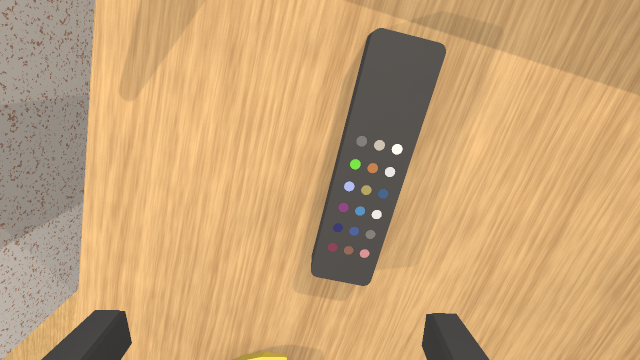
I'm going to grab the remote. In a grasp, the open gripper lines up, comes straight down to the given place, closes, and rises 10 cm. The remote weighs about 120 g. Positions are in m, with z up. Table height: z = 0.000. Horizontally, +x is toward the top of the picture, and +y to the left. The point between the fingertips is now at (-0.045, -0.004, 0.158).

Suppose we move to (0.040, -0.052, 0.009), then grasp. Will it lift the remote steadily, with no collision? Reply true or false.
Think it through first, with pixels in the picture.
Open fingertips: (314, 35) and (442, 37)
Their height above the table: 0.009 m
Way in: clear.
The fingers overlap it by 0.010 m from their tips.
They meet a corner or a slope.
That's too steep for friction to hold.
Answer: false

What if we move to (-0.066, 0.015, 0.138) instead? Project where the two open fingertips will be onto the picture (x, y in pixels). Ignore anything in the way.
(115, 334) and (344, 336)
